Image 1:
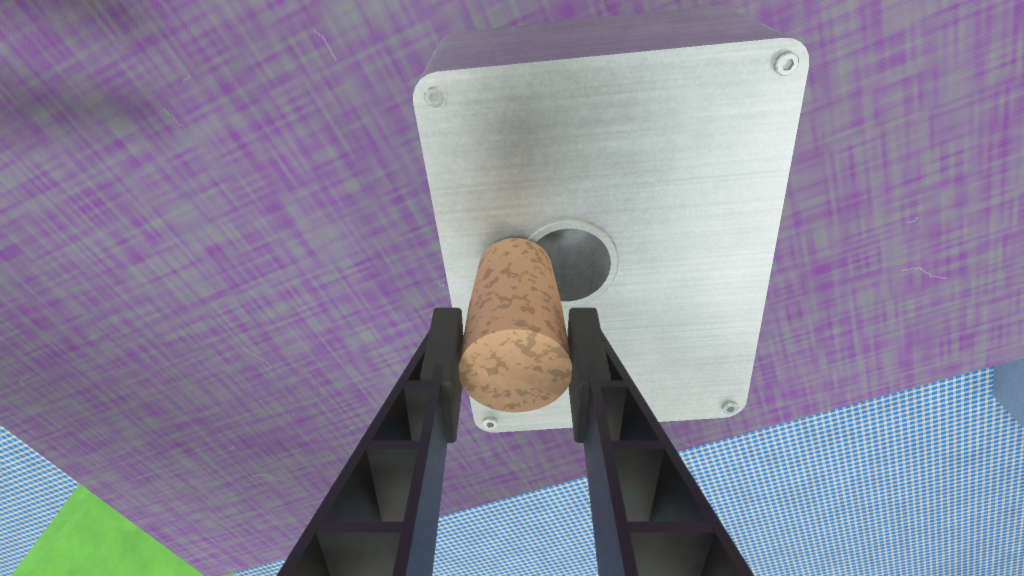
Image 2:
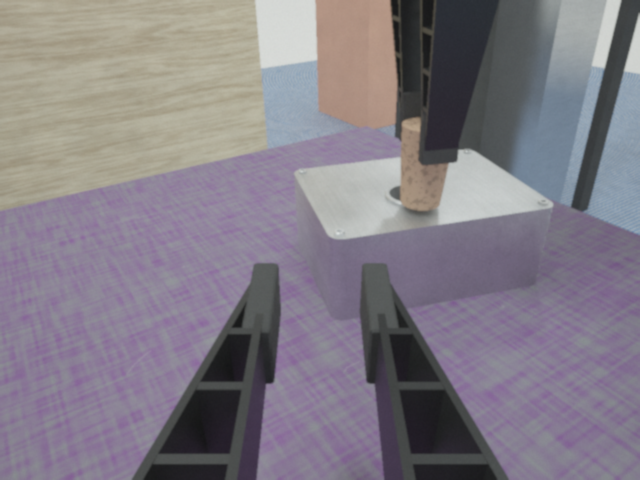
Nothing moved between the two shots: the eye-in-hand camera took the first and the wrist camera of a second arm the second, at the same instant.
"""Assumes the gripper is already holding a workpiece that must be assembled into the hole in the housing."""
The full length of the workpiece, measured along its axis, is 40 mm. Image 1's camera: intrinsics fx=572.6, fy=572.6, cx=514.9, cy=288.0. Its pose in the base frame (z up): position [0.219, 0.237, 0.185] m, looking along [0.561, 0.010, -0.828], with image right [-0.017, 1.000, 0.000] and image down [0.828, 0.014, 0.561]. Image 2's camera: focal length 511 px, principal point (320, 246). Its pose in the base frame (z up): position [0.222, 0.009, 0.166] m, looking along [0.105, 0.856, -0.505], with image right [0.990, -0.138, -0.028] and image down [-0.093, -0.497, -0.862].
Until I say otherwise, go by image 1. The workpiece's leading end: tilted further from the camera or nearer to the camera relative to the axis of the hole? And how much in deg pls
2 degrees nearer
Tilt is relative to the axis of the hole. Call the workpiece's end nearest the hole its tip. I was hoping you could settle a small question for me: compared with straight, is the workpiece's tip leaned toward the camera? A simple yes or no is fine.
Yes
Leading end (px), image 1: (515, 269)
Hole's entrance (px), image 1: (567, 266)
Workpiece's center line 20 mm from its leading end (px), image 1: (515, 314)
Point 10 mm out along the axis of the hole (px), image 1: (570, 286)
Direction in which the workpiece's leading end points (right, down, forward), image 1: [0.00, -0.58, 0.81]
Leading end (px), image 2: (420, 202)
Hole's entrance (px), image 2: (411, 193)
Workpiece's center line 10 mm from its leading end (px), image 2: (422, 184)
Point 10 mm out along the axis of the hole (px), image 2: (412, 176)
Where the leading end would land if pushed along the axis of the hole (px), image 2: (419, 204)
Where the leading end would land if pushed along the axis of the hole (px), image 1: (515, 266)
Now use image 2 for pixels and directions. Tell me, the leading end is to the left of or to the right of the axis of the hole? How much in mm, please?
4.9 mm right
